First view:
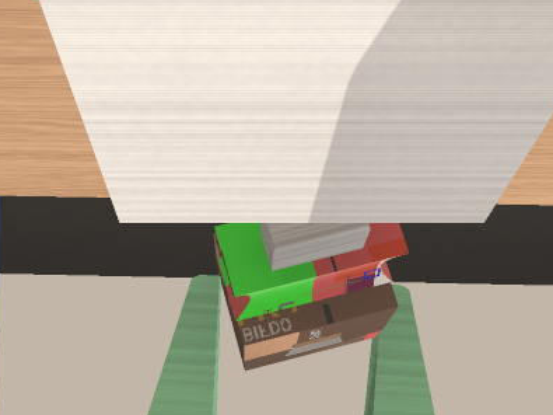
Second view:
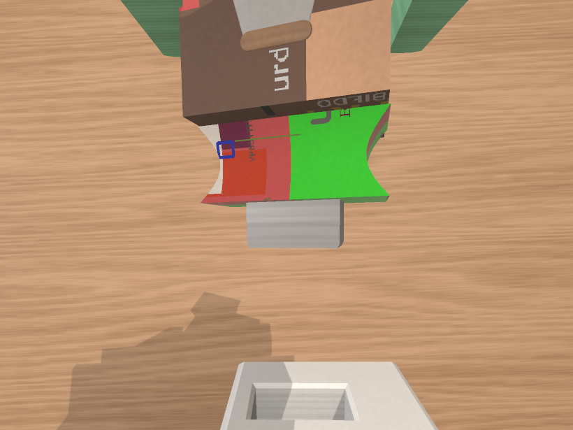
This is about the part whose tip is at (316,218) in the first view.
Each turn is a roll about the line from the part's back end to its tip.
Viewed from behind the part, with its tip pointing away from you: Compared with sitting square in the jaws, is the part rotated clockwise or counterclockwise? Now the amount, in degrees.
Clockwise, 18°
